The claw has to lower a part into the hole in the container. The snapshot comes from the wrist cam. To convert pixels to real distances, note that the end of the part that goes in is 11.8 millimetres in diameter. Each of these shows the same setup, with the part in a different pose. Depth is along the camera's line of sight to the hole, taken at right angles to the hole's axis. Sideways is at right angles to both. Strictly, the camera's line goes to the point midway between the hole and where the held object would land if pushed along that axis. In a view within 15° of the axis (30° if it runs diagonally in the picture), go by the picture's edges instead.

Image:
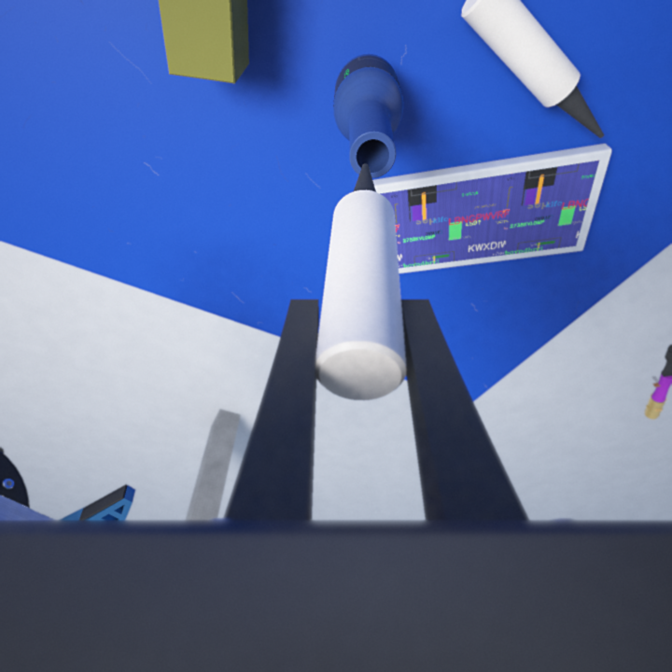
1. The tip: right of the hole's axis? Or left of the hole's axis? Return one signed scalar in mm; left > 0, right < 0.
3
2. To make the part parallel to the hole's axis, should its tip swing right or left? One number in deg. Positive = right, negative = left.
-2
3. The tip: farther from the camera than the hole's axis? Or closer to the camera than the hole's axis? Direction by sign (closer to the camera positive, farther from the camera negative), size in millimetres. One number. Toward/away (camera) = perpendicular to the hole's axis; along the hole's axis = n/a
-1
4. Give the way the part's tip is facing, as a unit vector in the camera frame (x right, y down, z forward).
[0.06, -0.72, 0.70]

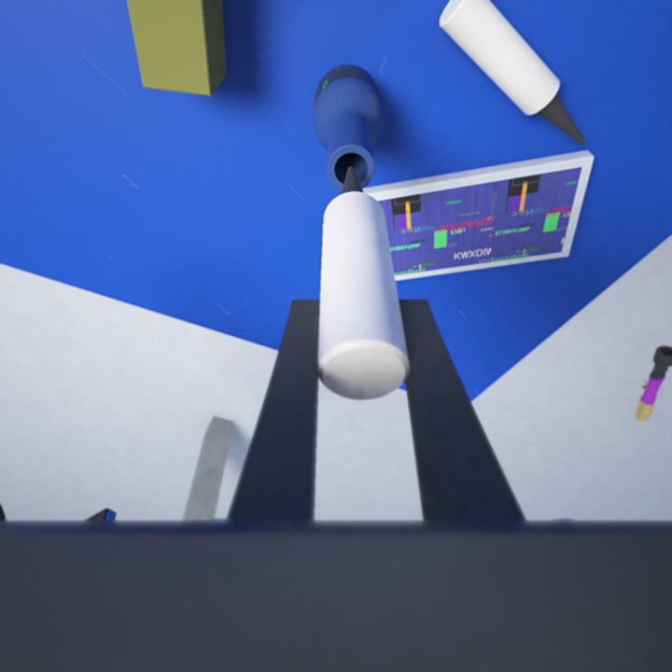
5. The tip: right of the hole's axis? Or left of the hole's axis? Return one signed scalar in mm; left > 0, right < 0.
0
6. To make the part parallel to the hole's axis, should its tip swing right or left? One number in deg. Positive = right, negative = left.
0
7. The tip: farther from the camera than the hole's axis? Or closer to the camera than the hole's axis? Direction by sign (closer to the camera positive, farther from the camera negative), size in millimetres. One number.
0
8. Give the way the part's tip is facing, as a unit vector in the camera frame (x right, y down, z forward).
[0.00, -0.71, 0.71]

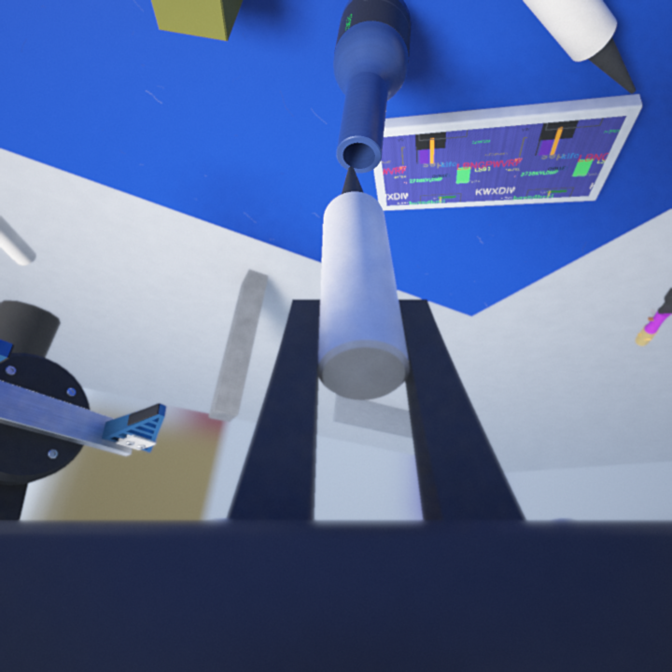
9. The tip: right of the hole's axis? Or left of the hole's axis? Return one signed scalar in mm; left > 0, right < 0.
2
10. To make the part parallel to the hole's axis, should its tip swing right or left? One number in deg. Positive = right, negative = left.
5
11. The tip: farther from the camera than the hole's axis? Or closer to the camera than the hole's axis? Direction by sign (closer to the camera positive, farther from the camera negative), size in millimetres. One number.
2
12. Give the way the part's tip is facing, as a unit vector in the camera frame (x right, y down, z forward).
[0.00, -0.71, 0.71]

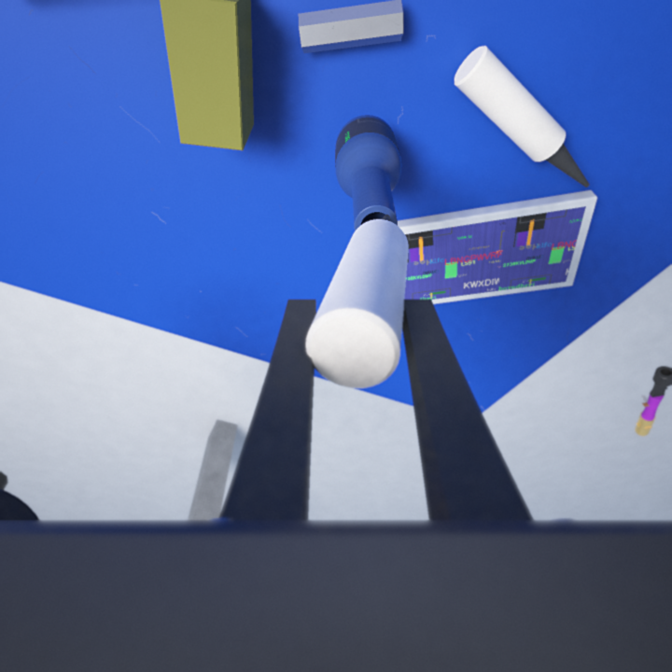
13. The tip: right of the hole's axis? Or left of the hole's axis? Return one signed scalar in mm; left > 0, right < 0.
-5
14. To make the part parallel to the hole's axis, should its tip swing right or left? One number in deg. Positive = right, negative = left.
-7
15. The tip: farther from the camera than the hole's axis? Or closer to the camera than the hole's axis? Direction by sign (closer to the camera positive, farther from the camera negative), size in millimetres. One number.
3
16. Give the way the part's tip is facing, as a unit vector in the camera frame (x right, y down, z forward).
[0.17, -0.51, 0.84]

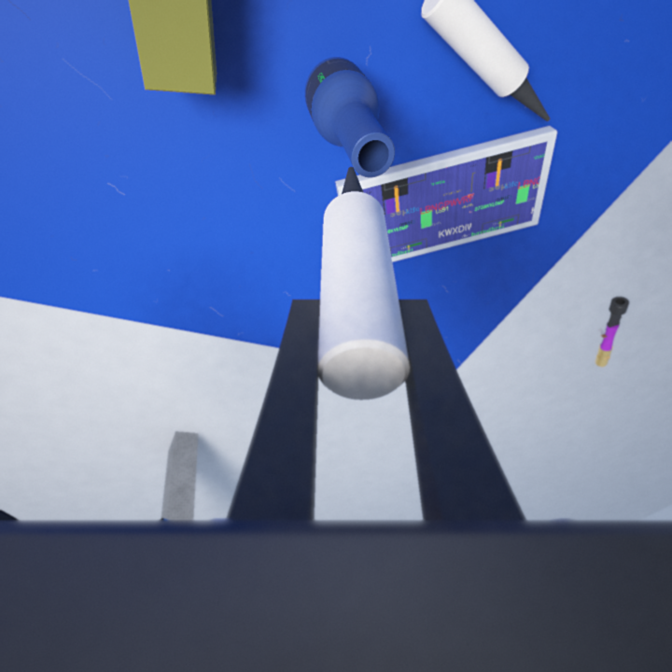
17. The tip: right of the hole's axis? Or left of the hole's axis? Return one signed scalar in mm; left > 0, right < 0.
10
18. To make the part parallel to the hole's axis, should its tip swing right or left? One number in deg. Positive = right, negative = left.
-9
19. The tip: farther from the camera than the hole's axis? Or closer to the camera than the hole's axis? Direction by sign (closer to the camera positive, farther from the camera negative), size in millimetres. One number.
6
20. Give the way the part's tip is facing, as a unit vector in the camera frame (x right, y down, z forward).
[0.00, -0.71, 0.71]

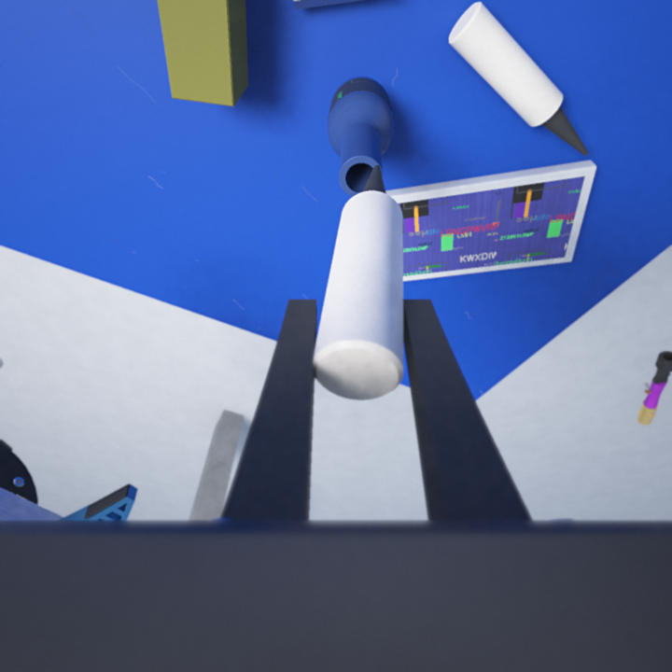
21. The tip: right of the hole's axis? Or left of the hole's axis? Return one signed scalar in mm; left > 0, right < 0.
-6
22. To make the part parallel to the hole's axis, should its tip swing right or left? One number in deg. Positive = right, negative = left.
-4
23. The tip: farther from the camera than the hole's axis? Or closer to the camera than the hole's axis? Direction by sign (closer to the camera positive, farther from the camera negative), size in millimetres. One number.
8
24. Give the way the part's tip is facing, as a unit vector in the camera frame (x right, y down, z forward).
[0.11, -0.71, 0.70]
